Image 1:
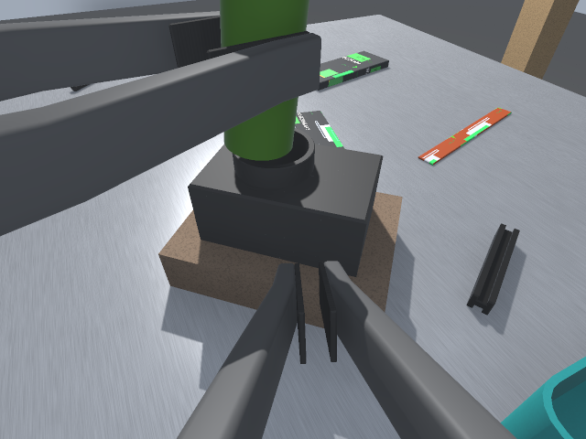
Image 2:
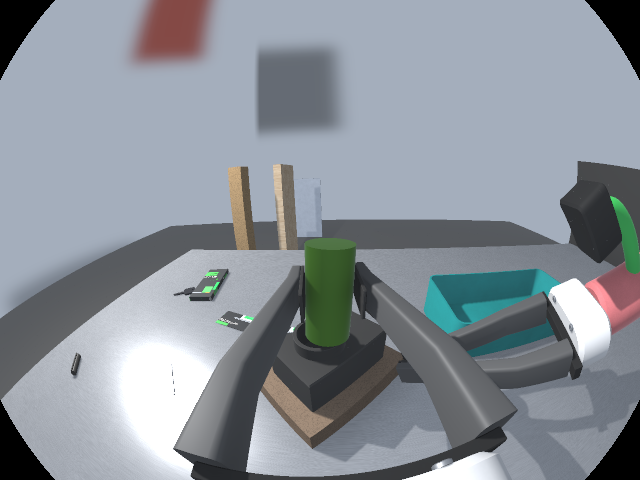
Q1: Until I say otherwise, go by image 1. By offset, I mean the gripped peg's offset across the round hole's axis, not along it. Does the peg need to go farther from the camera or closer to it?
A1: Farther from the camera, by 11 mm.
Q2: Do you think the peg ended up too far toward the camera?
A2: Yes
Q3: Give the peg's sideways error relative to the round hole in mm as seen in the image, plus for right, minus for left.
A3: -7 mm
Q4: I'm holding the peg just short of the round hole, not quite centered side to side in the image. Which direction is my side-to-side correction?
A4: Rightward.
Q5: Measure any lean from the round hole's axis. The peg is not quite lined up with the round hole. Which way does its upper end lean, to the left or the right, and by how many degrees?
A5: To the right, 6°
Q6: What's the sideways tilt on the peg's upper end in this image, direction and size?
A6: Right, 6°
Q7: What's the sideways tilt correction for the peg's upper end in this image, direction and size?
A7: Left, 6°
